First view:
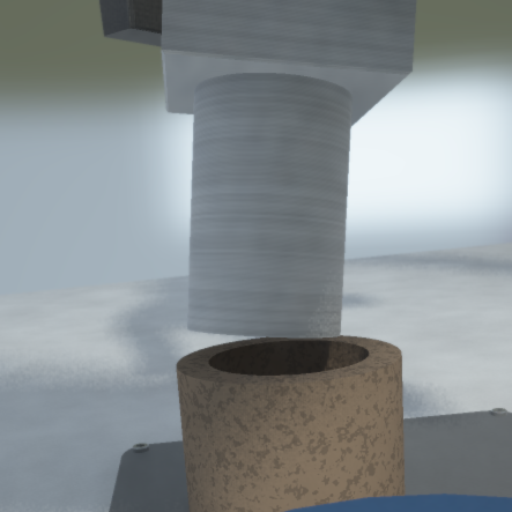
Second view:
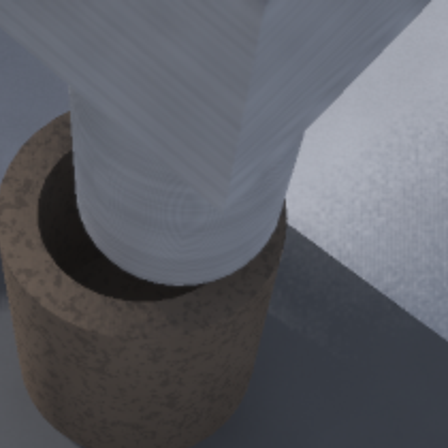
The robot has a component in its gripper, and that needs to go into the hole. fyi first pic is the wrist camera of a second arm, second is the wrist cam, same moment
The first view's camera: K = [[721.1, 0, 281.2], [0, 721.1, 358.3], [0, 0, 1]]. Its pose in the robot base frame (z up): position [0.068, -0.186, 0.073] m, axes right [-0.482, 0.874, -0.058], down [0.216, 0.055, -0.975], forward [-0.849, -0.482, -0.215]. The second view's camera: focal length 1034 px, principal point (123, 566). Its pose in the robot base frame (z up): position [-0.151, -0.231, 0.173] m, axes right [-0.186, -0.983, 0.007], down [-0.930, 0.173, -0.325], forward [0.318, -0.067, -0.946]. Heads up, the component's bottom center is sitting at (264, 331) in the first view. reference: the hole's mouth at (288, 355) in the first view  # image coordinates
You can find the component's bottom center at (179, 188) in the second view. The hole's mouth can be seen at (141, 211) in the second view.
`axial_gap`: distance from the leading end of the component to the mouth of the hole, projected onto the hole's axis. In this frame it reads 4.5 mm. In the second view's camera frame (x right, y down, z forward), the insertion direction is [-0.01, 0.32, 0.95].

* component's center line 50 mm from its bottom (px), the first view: (274, 71)
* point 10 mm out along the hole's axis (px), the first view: (285, 305)
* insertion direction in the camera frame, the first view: [0.06, 0.97, 0.21]
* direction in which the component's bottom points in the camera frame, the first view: [-0.04, 0.99, 0.10]
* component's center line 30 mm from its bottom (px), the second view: (194, 51)
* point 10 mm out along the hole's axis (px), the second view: (143, 165)
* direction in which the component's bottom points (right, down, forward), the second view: [-0.01, 0.17, 0.98]
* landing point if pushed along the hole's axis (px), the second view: (177, 208)
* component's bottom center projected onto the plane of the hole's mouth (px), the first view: (265, 354)
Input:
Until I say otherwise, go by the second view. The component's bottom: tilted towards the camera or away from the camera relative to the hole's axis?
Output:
away
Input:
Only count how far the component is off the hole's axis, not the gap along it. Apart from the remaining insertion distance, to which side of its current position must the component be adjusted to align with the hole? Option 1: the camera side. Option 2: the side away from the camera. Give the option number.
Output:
1
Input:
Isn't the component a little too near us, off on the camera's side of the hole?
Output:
No
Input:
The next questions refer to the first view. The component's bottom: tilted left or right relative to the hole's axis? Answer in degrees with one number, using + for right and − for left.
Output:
-6
